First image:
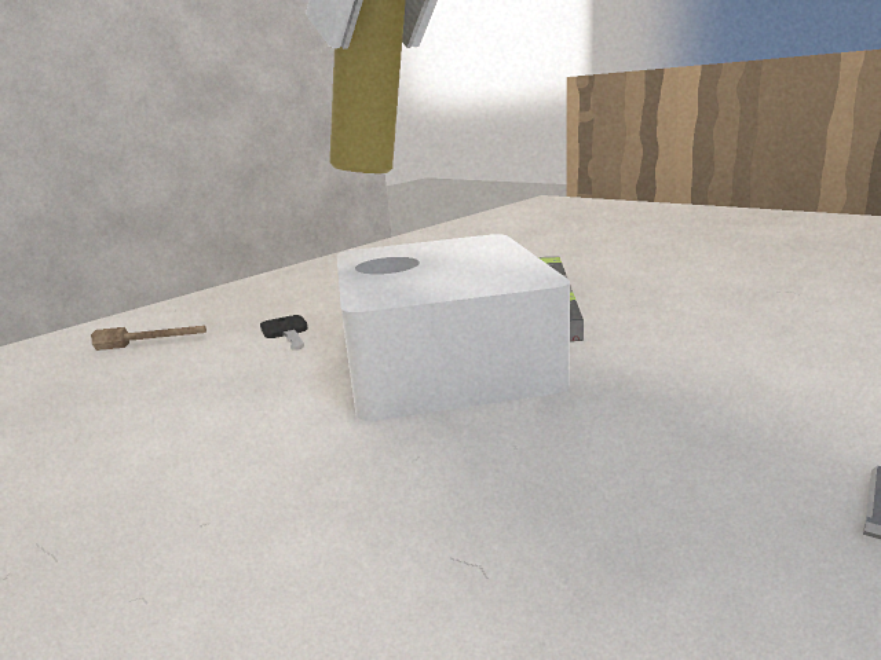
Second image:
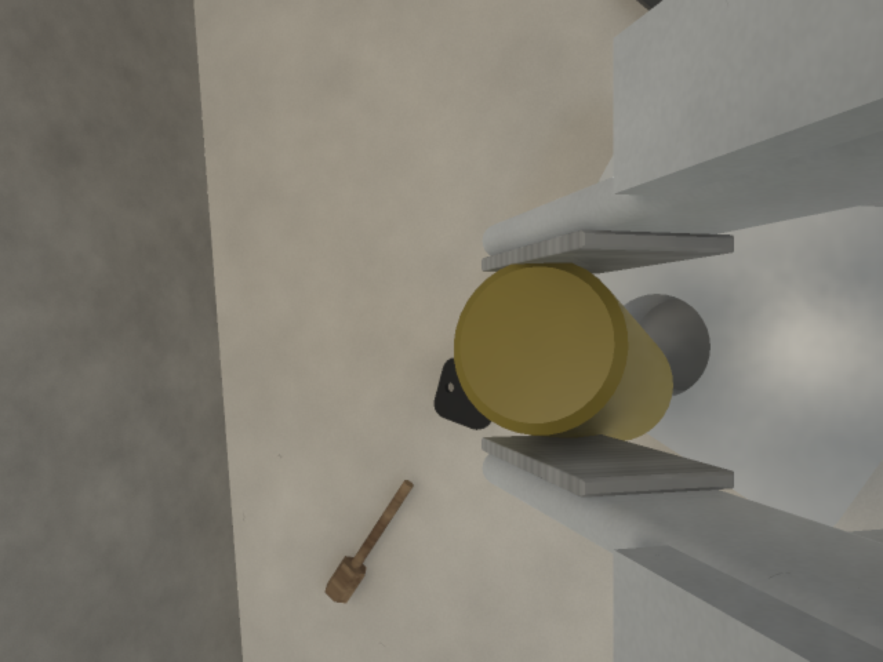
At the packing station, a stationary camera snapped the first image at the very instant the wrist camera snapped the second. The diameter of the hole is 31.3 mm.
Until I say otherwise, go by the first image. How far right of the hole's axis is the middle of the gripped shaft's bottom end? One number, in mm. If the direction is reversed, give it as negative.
-7.1

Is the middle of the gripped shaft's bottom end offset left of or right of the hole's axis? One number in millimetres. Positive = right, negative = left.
-7.1

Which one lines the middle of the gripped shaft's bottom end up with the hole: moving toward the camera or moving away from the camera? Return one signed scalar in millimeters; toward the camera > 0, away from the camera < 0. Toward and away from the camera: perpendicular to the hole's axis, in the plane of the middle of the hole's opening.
-5.0

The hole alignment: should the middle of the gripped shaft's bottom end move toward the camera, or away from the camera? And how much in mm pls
Away, 5.0 mm

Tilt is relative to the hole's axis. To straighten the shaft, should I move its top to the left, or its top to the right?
Top to the left

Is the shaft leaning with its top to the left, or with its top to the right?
Top to the right
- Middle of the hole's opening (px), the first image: (387, 265)
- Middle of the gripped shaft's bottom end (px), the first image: (361, 169)
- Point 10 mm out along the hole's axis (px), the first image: (385, 244)
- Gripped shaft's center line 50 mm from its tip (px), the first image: (368, 47)
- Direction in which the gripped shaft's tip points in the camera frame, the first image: [-0.10, 0.93, 0.35]
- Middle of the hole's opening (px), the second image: (655, 346)
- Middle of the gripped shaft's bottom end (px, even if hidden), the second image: (614, 384)
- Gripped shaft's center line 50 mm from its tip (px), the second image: (573, 363)
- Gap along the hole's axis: 46.2 mm
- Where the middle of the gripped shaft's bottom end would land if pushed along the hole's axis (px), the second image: (656, 375)
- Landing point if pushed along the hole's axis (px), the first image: (372, 269)

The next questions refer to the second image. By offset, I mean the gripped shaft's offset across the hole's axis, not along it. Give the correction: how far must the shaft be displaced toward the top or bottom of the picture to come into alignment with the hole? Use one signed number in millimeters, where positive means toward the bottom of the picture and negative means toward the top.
-8.7 mm

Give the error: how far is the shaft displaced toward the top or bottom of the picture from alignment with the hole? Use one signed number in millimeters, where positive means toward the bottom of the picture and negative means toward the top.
+8.7 mm

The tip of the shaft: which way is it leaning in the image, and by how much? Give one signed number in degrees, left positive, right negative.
6.2°

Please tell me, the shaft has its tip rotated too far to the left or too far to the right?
Too far to the left.
